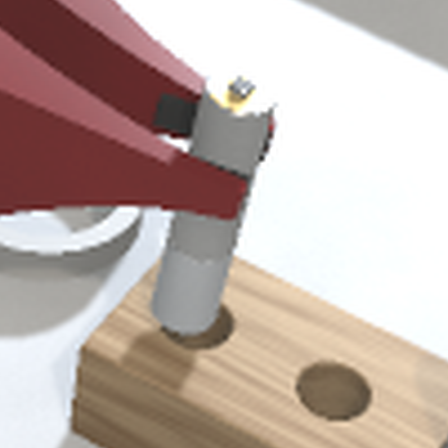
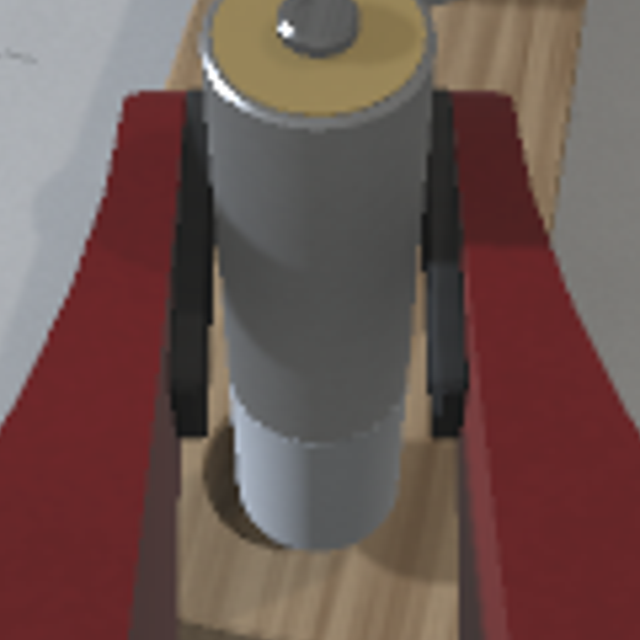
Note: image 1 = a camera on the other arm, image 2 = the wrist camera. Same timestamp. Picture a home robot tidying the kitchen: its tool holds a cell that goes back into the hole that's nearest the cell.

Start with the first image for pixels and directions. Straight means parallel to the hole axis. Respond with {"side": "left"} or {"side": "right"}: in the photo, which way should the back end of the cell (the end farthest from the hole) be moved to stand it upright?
{"side": "left"}

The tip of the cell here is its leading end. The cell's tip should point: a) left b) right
b

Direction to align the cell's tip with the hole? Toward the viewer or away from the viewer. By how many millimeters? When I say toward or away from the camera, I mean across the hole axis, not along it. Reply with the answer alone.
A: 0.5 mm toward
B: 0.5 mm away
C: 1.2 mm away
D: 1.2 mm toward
C

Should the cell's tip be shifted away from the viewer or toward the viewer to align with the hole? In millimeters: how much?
1.2 mm away

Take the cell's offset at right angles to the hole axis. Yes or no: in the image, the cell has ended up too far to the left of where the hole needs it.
Yes

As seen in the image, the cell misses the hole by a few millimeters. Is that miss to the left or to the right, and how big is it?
To the left, 2.4 mm

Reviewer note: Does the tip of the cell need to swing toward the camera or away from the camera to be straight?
The tip needs to swing 3° away from the camera.

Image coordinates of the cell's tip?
[183, 311]

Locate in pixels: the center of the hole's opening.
[196, 321]

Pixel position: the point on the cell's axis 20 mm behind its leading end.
[208, 216]

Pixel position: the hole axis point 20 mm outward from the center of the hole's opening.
[214, 230]

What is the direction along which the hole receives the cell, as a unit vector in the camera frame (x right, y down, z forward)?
[-0.16, 0.77, 0.62]

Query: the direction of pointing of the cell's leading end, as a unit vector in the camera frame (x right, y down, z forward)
[-0.22, 0.79, 0.58]

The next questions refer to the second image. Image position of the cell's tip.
[318, 482]

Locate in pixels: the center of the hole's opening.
[292, 470]

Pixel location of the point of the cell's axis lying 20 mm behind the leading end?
[318, 322]

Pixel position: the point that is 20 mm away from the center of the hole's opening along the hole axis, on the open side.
[308, 327]

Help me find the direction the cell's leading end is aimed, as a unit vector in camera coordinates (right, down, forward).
[0.00, 0.65, 0.76]

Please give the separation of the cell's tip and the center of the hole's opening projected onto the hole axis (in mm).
2.9

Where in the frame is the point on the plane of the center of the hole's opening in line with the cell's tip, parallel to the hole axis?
[316, 499]

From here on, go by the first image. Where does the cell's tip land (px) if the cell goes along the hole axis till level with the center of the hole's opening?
[180, 324]

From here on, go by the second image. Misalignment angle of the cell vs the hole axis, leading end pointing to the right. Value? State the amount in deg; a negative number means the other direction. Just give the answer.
4

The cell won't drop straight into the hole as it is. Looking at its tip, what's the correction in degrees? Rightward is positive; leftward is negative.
-4°

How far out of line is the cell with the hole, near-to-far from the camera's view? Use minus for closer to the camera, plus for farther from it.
-1.9 mm

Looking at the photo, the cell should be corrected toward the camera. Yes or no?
No
